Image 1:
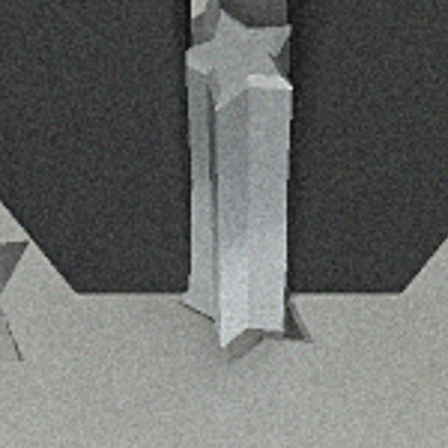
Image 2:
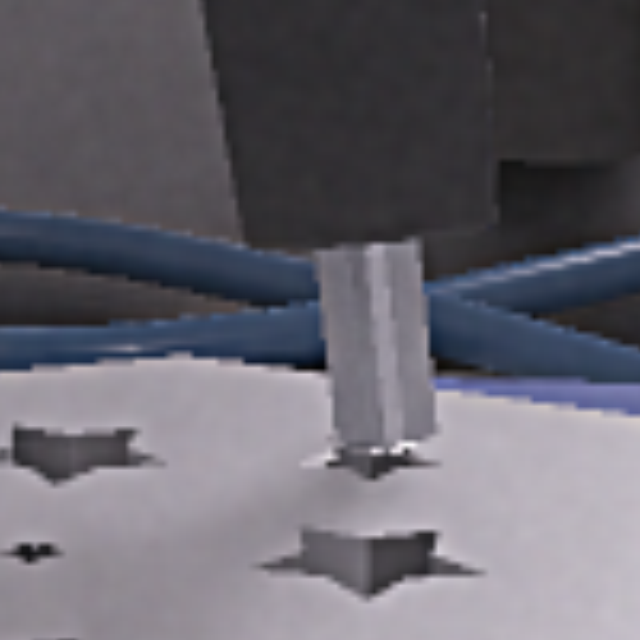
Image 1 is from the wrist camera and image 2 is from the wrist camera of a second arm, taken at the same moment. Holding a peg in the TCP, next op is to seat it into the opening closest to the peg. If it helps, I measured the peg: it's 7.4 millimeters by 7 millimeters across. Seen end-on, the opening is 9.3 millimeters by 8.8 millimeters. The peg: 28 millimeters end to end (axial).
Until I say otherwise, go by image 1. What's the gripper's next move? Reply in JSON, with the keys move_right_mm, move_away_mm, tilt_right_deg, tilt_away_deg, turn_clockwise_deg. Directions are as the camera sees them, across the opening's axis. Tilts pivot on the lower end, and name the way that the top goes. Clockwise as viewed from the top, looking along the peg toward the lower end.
{"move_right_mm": 0.9, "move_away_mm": 1.2, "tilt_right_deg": 1, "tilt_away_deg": -7, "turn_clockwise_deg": 0}
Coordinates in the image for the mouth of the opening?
(251, 301)
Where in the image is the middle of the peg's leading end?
(238, 306)
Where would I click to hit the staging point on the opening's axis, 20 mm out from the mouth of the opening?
(257, 168)
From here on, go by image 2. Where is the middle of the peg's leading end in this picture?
(387, 439)
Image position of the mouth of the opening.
(371, 458)
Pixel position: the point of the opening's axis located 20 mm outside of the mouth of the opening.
(375, 190)
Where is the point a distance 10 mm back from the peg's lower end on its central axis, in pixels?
(373, 307)
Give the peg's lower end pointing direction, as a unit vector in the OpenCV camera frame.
[0.13, 0.92, 0.38]
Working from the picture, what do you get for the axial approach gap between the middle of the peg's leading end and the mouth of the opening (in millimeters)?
1.7
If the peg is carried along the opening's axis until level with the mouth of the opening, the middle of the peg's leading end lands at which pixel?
(387, 462)
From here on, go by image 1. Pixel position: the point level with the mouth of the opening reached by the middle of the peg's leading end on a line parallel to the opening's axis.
(237, 315)
